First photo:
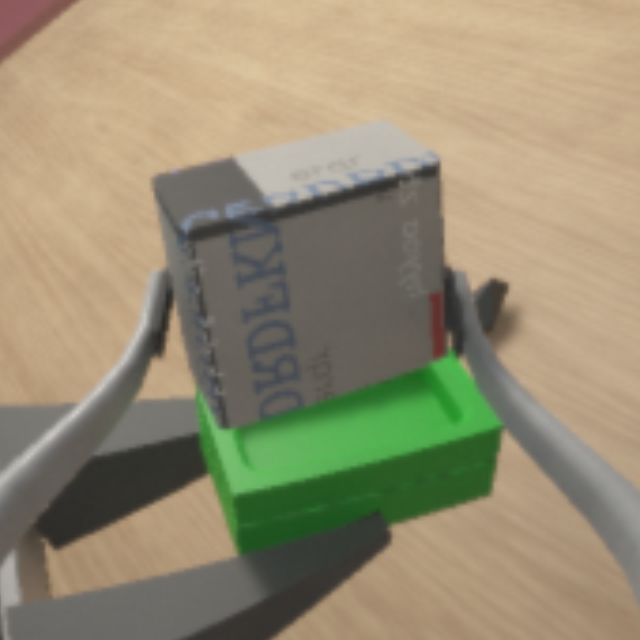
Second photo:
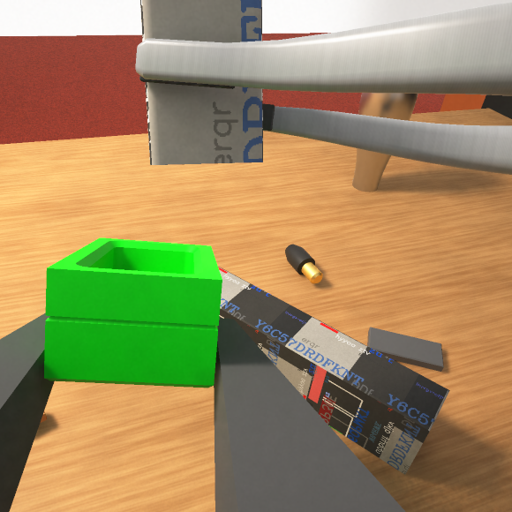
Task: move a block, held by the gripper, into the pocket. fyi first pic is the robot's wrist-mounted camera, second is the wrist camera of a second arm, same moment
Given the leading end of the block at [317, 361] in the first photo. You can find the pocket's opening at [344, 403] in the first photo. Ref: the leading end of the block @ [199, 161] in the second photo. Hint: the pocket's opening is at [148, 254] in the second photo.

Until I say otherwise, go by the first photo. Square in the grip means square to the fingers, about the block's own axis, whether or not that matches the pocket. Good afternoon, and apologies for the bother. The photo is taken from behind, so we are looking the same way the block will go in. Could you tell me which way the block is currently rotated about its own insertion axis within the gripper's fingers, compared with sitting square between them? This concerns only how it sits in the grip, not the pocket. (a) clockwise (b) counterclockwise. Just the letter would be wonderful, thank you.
b

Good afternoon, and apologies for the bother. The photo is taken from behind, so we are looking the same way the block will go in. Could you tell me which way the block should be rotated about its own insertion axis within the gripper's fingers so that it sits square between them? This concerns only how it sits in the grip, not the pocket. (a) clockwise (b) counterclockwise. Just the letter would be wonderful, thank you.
a

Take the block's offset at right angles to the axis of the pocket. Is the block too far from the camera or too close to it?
Too close to the camera, by 15.7 mm.

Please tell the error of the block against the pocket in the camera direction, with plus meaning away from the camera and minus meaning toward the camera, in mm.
-15.7 mm

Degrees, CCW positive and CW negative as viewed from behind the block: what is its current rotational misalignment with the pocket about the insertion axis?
3.8°

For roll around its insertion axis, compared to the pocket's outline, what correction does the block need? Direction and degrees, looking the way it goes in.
Clockwise 3.8°

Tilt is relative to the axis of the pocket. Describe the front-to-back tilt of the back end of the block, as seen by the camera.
Leaning away from the camera

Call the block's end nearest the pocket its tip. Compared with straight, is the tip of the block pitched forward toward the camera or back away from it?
The tip is pitched forward toward the camera.

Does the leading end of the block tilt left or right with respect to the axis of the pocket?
right

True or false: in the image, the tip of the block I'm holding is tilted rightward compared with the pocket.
True

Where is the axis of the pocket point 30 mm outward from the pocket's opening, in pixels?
[347, 305]

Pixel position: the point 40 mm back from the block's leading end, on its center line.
[295, 188]

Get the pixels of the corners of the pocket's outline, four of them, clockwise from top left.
[224, 388], [422, 345], [468, 414], [254, 468]

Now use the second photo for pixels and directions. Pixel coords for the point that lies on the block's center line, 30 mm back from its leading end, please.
[194, 39]

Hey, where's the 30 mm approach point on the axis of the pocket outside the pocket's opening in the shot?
[154, 150]

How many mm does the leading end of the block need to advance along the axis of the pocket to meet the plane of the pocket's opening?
27.4 mm

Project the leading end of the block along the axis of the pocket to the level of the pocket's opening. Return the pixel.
[191, 263]

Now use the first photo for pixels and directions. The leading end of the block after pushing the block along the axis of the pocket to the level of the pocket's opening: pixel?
[317, 451]

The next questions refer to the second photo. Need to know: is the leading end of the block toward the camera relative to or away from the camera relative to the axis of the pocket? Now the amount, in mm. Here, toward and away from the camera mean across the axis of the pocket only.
toward, 11.4 mm

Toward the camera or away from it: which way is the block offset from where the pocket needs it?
Toward

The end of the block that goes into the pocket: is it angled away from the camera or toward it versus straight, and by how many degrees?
Away from the camera, 3.6°

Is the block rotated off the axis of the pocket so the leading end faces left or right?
right
